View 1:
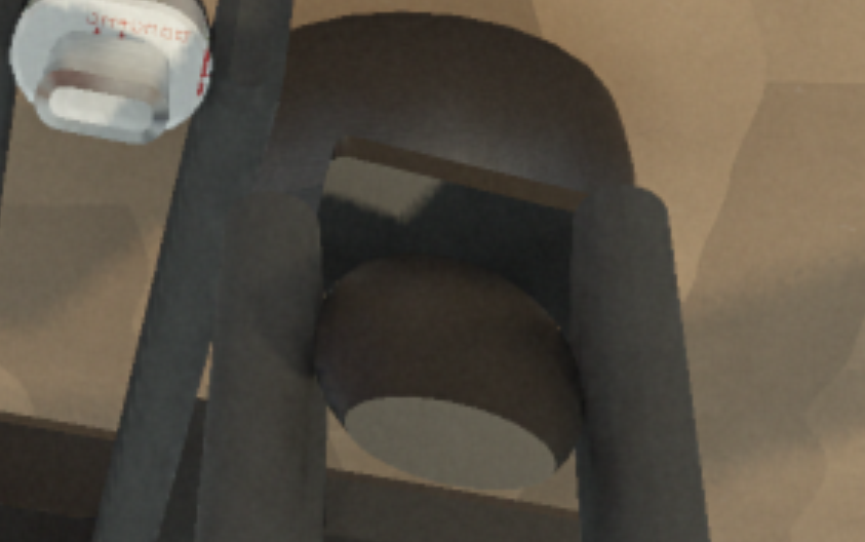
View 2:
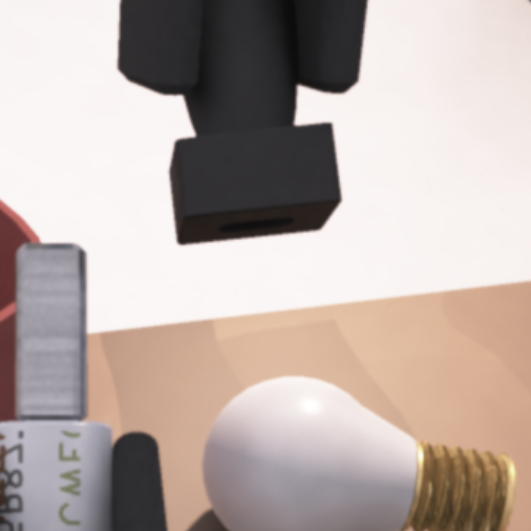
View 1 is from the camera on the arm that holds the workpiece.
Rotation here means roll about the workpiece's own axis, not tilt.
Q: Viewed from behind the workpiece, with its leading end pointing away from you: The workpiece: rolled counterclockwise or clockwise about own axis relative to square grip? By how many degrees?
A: 15° clockwise

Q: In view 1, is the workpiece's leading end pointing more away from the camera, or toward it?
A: away
